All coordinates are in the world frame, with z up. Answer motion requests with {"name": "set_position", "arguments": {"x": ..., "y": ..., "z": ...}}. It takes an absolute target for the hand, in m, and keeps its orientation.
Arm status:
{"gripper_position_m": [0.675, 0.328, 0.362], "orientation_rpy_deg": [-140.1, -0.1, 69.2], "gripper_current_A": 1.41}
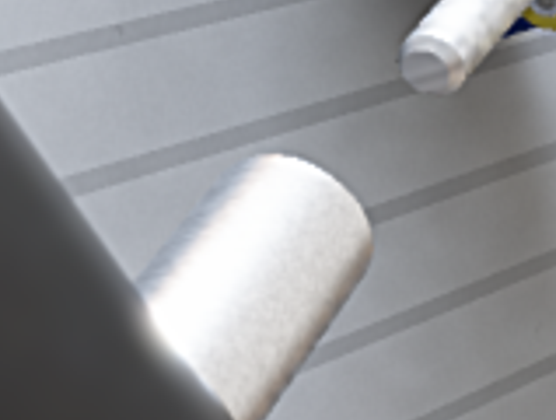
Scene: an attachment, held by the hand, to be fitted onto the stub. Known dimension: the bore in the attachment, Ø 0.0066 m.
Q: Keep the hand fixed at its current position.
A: {"name": "set_position", "arguments": {"x": 0.675, "y": 0.328, "z": 0.362}}
